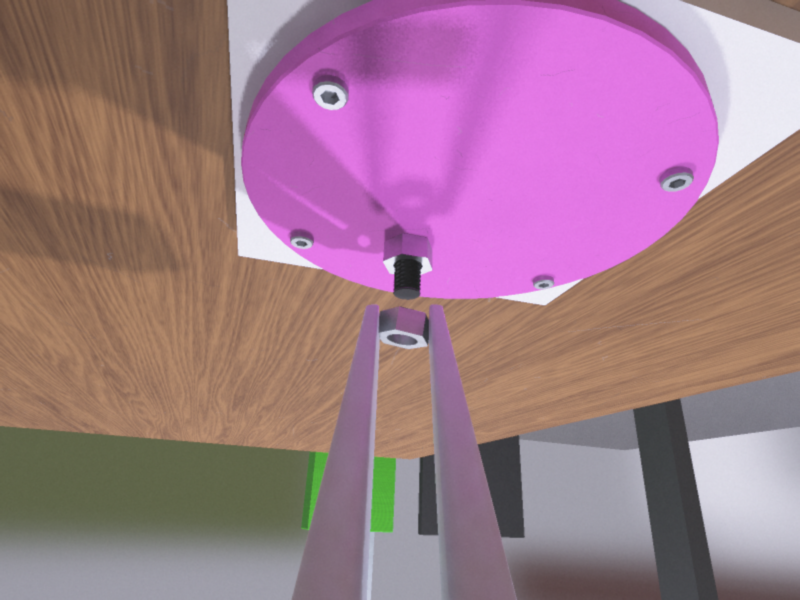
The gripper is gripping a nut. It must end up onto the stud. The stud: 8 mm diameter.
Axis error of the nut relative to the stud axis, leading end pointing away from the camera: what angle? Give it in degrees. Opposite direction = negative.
0
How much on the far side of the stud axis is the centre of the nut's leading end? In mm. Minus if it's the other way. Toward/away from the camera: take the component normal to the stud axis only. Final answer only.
+0.8
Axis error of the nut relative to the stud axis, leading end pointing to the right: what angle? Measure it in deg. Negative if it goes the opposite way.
+7
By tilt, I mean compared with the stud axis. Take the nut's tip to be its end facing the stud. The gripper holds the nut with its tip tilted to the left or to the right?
The tip is tilted to the right.
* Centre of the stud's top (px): (406, 294)
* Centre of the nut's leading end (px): (406, 316)
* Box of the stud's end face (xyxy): [393, 288, 420, 300]
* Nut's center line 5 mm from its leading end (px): (403, 333)
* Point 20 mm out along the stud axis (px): (404, 363)
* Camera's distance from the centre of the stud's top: 13.7 cm
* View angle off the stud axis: 65 degrees
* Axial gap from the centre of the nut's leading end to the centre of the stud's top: 6.4 mm
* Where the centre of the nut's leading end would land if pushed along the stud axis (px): (406, 295)
